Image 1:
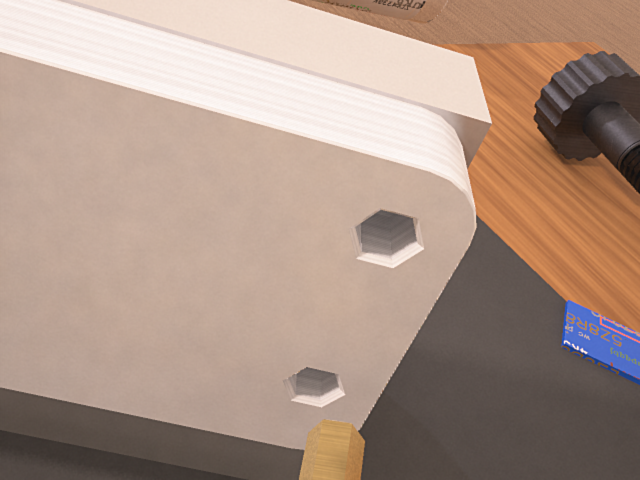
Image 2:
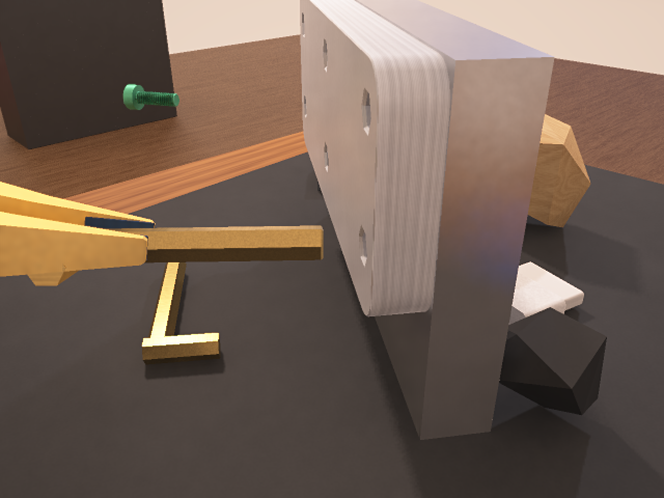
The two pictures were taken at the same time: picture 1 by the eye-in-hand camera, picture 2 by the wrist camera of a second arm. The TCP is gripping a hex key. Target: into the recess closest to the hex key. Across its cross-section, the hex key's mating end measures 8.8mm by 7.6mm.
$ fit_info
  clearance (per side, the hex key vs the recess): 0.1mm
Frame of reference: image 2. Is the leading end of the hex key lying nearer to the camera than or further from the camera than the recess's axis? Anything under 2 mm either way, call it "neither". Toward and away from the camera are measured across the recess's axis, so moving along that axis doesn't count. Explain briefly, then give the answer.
Image 2: tip at (323, 242), recess at (362, 245)
Image 1: tip at (336, 434), recess at (314, 387)
Let g be the gap along the axis, d the offset away from image 2's camera, and s the offset downward in image 2
s ≈ -1.5 mm
In image 2 it looks 9.6 mm out along the axis: 0.98 g + 0.18 d = 9.6
In image 1 it looks 3.8 mm across the axis (right is positive): -0.97 d + 0.24 s = 3.8
Solving: g = 10.6 mm, d = -4.3 mm
Answer: nearer
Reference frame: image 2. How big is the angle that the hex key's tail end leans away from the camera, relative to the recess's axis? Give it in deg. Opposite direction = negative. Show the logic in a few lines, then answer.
If it were straight, the hex key would be seen about 83° from end-on
It's seen about 89° from end-on
Its tail end leans 89 - 83 = 6° further from the camera, so its tip points nearer to the camera
Answer: 6
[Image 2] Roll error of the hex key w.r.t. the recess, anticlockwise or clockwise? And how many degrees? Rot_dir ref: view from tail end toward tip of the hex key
16° anticlockwise
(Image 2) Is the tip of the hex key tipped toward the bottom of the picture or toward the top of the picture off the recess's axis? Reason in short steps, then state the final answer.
Tip at (323, 242)
30 mm back along its center line: (199, 244)
If it were straight, that would be at (197, 251)
The difference has a component of 7.4 px toward the top of the picture
At about 4.18 px/mm, that's 7.4 / 4.18 = 1.8 mm
Its tail end leans asin(1.8 / 30) = 3° that way, so its tip points toward the bottom of the picture
Answer: down
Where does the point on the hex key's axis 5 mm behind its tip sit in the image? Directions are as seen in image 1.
(332, 461)
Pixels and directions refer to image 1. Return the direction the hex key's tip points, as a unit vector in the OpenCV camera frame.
[0.16, -0.62, 0.77]
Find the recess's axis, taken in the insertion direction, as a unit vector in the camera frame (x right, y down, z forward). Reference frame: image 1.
[0.05, -0.65, 0.76]
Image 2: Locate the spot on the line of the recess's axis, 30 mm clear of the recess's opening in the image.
(243, 254)
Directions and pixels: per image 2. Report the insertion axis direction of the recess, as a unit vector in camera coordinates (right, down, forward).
[0.99, -0.07, 0.13]
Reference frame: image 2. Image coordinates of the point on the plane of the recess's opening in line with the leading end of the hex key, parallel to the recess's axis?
(365, 239)
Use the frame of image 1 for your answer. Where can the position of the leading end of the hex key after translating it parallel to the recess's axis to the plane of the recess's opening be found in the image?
(338, 379)
